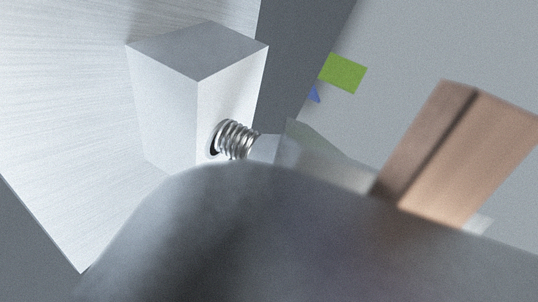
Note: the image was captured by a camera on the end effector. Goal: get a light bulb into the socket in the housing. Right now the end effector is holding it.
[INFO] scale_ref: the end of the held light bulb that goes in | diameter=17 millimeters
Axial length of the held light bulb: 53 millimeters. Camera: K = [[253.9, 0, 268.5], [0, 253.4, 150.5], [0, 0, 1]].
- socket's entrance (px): [221, 139]
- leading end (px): [224, 134]
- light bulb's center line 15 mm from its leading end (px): [252, 149]
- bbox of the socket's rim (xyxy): [209, 123, 231, 156]
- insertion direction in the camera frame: [-0.86, -0.47, 0.22]
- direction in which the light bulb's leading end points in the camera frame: [-0.87, -0.44, 0.22]
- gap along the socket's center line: 2 mm
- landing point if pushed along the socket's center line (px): [221, 132]
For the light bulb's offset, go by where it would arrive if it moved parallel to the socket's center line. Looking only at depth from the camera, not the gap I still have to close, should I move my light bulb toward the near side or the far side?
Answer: Toward the far side.
